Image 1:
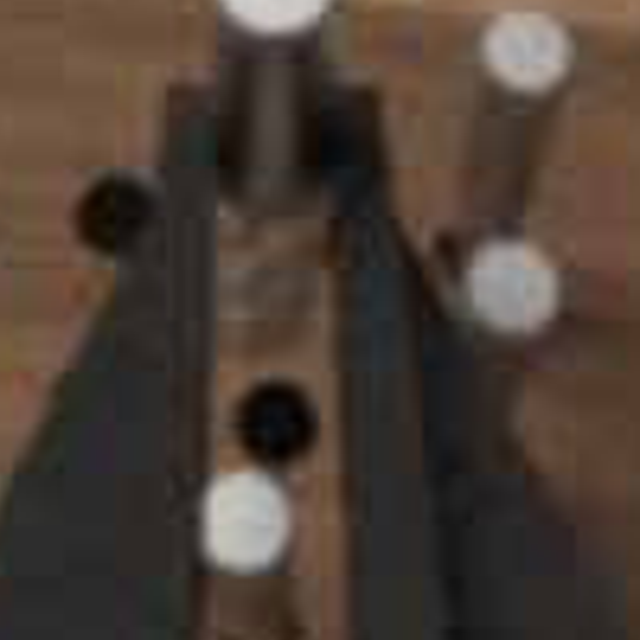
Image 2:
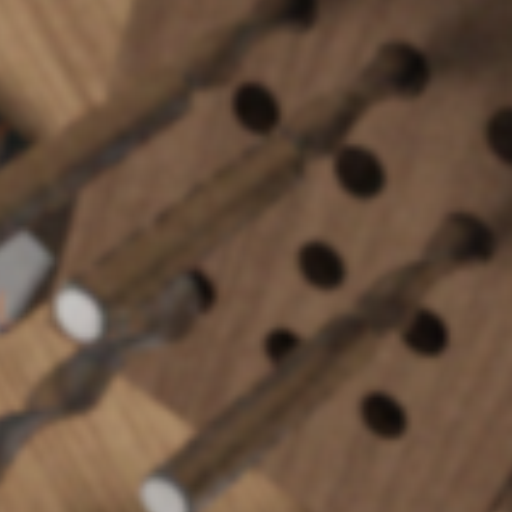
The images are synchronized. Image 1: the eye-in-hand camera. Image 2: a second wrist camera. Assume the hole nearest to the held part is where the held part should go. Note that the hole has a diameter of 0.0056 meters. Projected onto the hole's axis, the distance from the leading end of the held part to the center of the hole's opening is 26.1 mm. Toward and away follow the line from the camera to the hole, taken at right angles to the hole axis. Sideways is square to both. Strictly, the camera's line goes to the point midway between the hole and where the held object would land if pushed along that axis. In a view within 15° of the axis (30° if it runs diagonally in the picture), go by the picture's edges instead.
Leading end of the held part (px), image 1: (270, 329)
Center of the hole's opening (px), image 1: (276, 423)
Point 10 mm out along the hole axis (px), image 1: (275, 395)
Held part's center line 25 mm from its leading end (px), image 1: (272, 221)
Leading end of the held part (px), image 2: (187, 300)
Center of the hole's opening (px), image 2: (359, 172)
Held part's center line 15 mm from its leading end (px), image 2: (81, 382)
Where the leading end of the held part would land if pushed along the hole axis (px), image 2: (351, 170)
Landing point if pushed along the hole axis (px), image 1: (273, 410)
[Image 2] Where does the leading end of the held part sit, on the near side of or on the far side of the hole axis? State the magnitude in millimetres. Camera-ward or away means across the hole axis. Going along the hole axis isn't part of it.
0.5 mm to the far side
